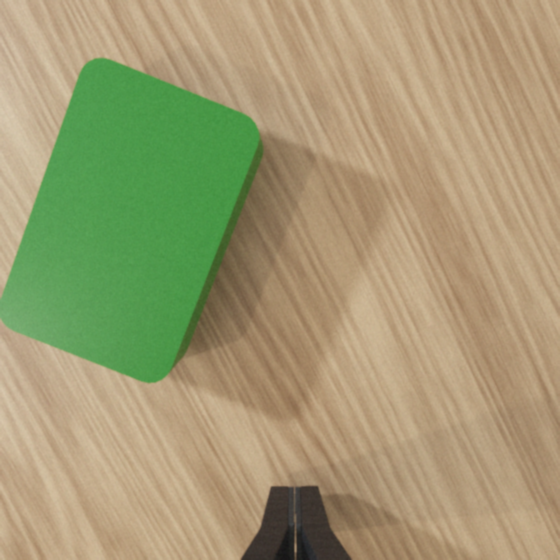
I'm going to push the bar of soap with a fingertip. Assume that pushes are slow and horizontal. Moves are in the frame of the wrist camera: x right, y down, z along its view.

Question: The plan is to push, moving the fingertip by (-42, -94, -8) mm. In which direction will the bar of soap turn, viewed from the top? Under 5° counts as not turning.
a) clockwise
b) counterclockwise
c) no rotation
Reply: c
